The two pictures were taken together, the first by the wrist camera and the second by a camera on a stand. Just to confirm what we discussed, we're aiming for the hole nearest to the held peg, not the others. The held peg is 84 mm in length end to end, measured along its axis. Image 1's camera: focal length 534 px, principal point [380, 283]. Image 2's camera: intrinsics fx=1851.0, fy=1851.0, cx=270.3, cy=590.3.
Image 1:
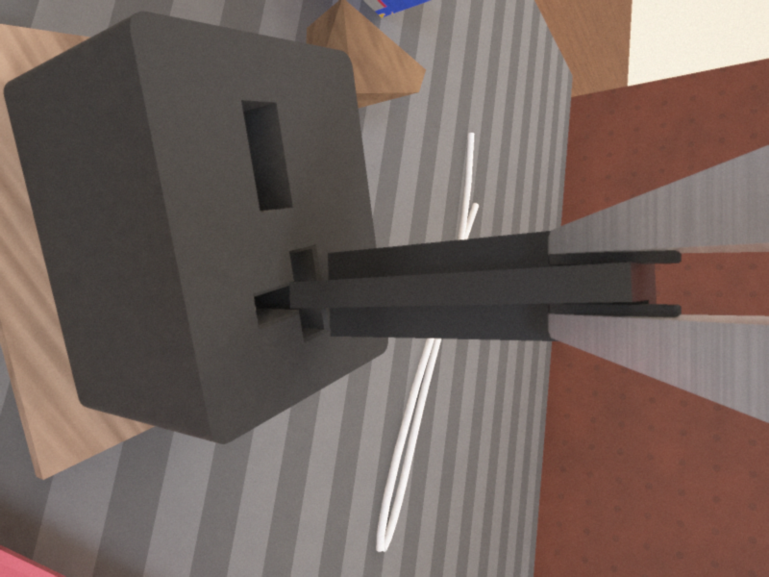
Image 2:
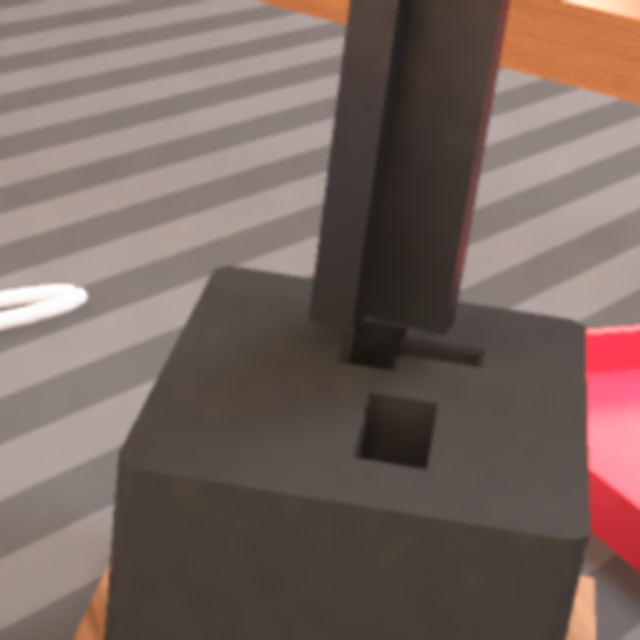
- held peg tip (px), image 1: [320, 294]
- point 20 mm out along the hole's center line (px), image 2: [430, 247]
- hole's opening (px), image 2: [414, 347]
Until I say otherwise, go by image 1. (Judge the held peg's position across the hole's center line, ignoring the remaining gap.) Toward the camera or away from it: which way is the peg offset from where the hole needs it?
Away
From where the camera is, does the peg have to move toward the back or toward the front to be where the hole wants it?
front
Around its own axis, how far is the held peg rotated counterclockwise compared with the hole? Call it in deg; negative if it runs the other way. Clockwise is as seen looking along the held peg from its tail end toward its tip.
-13
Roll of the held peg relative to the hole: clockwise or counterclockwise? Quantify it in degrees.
clockwise, 13 degrees
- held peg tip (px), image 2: [388, 313]
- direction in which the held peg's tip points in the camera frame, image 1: [-0.81, 0.04, 0.59]
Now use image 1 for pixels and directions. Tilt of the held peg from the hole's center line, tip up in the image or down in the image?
down
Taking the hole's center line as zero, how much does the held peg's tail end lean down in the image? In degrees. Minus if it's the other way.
-2
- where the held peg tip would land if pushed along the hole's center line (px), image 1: [305, 294]
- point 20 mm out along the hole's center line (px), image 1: [347, 300]
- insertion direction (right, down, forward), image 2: [-0.11, 0.86, 0.49]
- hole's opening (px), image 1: [291, 299]
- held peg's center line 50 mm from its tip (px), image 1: [483, 288]
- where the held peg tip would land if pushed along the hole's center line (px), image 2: [384, 342]
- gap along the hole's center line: 0.0059 m
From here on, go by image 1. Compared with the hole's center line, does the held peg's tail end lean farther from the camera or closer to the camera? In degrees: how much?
closer, 1 degree
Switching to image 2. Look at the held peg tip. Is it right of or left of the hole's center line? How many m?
left, 0.0057 m
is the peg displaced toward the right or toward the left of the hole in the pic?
toward the left
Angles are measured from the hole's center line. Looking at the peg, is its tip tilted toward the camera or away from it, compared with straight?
away
